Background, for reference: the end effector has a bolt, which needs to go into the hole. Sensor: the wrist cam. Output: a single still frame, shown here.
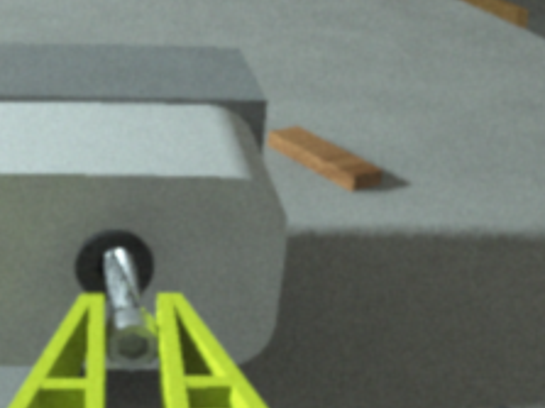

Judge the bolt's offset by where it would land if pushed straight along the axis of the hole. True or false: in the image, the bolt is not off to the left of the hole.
True
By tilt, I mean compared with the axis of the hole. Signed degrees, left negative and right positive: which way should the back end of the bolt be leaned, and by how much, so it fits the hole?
-3°
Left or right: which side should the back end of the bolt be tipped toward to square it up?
Left
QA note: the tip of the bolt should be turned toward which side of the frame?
Right
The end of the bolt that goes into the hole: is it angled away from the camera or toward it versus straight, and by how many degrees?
Away from the camera, 7°
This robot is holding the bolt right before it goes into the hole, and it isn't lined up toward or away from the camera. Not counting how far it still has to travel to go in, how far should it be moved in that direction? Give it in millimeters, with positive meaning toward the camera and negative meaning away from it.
-3.1 mm
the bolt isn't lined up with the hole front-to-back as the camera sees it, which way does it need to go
back, away from the camera
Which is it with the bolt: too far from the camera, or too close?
Too close to the camera, 3.1 mm.
